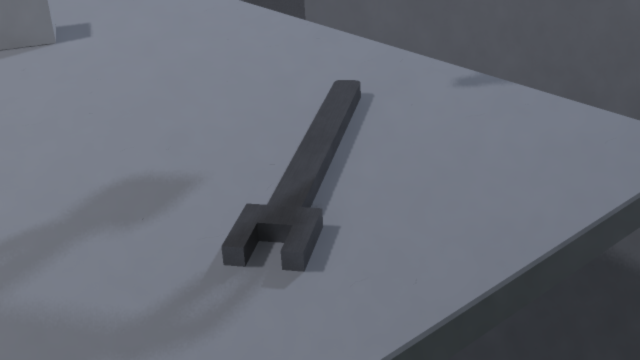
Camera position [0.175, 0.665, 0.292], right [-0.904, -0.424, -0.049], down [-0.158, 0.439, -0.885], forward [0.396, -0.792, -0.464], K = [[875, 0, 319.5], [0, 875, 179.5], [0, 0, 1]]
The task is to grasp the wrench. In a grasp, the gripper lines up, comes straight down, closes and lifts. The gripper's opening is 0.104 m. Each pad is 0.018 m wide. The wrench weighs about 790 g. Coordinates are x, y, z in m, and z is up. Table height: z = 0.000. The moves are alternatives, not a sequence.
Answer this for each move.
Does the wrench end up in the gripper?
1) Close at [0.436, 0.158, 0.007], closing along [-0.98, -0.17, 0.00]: Yes.
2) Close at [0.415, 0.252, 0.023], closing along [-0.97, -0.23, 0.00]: No.
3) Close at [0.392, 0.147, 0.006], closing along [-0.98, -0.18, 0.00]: No.
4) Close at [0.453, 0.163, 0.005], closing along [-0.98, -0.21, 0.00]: Yes.
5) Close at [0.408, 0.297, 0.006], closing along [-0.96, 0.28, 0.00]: No.
